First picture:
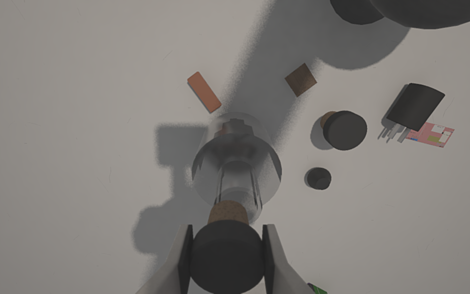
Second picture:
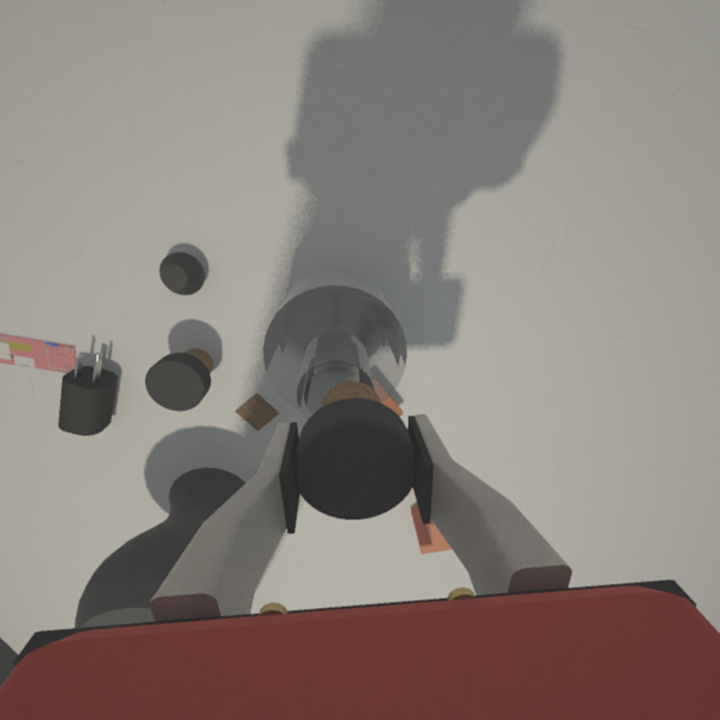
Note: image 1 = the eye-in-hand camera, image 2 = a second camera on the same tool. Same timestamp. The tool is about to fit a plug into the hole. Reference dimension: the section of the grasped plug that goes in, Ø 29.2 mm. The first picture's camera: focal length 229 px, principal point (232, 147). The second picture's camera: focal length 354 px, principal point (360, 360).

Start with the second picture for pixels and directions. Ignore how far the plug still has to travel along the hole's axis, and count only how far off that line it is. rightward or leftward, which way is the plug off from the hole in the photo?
rightward
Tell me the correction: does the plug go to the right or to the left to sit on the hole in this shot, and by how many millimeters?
To the left, 6.9 millimeters
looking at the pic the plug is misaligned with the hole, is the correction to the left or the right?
to the left
